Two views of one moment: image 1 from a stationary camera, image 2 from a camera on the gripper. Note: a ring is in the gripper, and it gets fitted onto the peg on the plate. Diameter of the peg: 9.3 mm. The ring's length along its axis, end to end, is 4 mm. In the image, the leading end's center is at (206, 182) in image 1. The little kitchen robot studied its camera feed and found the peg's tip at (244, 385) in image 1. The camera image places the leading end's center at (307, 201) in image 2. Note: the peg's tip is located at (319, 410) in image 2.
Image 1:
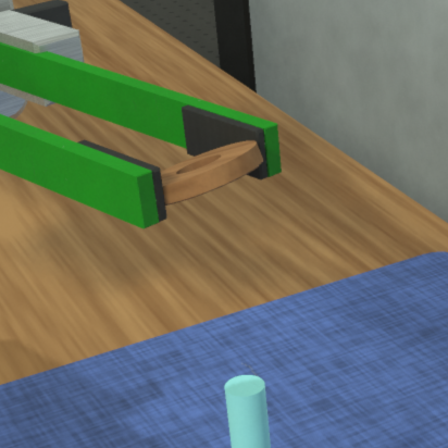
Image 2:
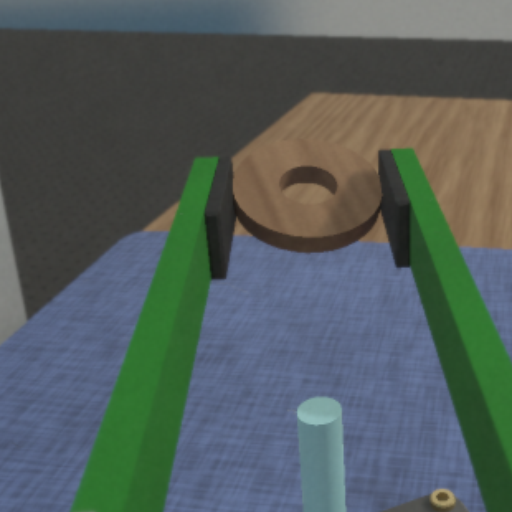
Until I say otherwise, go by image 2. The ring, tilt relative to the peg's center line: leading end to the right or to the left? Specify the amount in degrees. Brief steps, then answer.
Leading end at (307, 201)
10 mm back along its center line: (310, 158)
If it were straight, that would be at (304, 148)
The difference has a component of 5.3 px to the right
At about 5.84 px/mm, that's 5.3 / 5.84 = 0.9 mm
Its top leans asin(0.9 / 10) = 5° that way, so its leading end points to the left
=> left, 5 degrees
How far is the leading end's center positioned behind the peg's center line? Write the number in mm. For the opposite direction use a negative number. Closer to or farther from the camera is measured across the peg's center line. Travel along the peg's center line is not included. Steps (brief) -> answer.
Image 2: leading end at (307, 201), peg at (319, 410)
Image 1: leading end at (206, 182), peg at (244, 385)
Let g be the gap along the axis, d the offset away from image 2's camera, and s the offset to the right in image 2
s ≈ -0.2 mm
In image 2 it looks 36.0 mm out along the axis: 0.8 g + 0.6 d = 36.0
In image 1 it looks 43.9 mm out along the axis: 0.84 g - 0.42 d - 0.34 s = 43.9
Solving: g = 49.3 mm, d = -5.7 mm
=> -5.7
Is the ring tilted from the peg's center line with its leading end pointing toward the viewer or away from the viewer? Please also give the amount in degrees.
away, 21 degrees
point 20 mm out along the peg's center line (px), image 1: (236, 310)
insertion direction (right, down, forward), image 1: [-0.01, 0.84, 0.55]
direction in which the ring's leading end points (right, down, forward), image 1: [0.32, 0.86, 0.39]
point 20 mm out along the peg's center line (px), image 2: (314, 326)
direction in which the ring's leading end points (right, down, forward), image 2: [-0.13, 0.76, 0.64]
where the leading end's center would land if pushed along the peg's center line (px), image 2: (319, 428)
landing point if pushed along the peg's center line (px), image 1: (228, 376)
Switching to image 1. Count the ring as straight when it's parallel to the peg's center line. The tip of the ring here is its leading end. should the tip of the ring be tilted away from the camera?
yes
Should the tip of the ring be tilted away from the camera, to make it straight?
Yes
